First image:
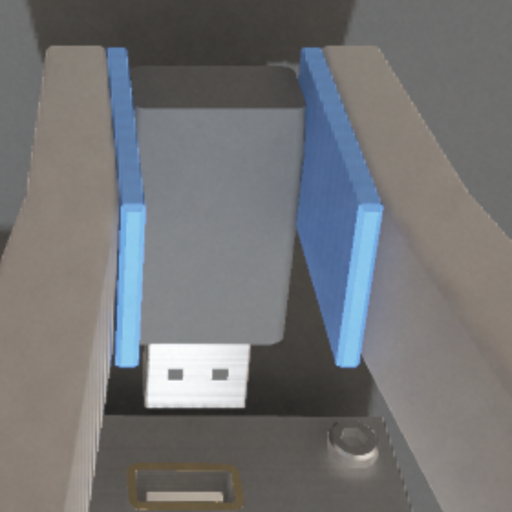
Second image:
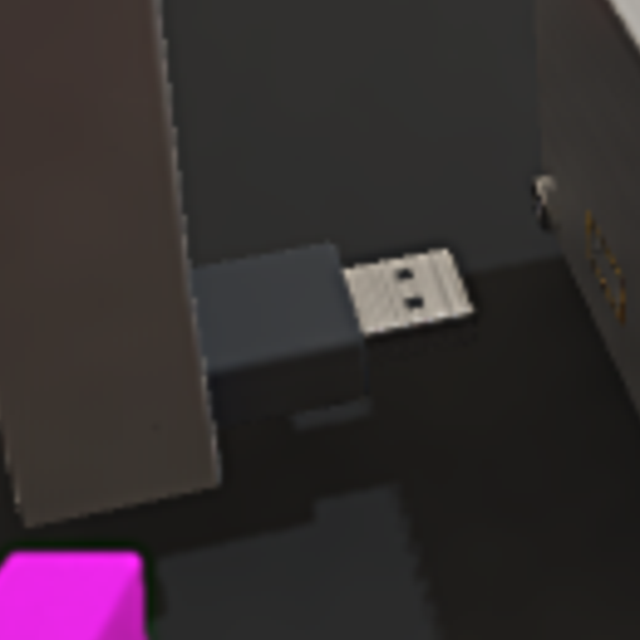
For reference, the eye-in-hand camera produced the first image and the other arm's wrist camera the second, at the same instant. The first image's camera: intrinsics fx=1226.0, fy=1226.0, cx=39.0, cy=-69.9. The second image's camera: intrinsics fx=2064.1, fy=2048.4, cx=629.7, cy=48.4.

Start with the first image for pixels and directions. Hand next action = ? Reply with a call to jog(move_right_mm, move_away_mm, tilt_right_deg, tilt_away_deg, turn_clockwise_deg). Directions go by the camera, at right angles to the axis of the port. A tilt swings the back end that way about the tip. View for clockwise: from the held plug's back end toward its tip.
jog(-0.1, -0.1, 0, 0, 0)
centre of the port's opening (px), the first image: [184, 486]
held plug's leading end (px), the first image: [192, 394]
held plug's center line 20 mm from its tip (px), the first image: [202, 266]
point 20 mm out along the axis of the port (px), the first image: [194, 369]
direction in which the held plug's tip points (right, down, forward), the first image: [0.00, 0.90, 0.44]
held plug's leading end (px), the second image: [463, 295]
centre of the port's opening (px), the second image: [605, 267]
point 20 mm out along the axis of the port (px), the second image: [424, 302]
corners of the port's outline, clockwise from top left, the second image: [589, 218], [620, 281], [622, 317], [590, 254]
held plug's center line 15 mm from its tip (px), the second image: [324, 323]
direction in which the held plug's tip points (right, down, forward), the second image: [0.96, -0.17, 0.24]
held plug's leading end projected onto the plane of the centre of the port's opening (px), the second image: [605, 267]
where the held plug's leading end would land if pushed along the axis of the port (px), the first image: [185, 485]
